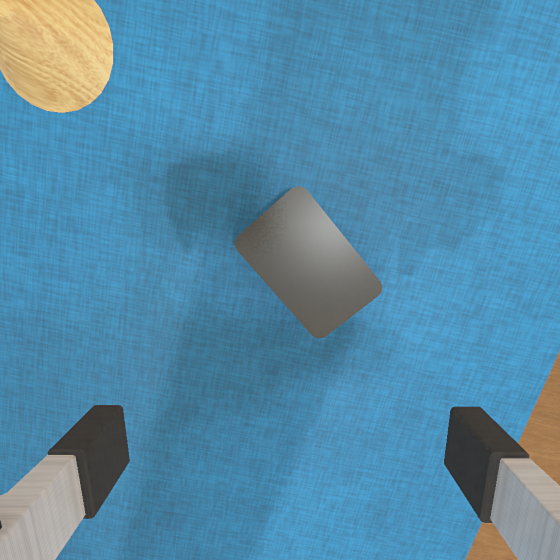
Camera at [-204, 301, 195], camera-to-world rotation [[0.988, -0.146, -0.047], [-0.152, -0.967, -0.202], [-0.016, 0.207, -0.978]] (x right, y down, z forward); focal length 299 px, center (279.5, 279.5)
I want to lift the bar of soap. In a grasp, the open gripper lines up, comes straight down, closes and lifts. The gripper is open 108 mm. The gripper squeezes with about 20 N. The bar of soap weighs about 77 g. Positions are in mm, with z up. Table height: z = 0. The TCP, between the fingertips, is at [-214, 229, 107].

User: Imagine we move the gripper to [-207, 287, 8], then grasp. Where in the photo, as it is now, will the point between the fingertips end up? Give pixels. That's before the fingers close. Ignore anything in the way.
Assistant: [283, 239]

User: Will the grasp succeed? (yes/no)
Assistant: yes

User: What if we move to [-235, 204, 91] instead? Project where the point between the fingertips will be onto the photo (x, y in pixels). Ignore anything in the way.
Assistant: [245, 466]

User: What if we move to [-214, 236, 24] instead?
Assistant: [283, 328]

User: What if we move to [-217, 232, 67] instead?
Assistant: [279, 370]
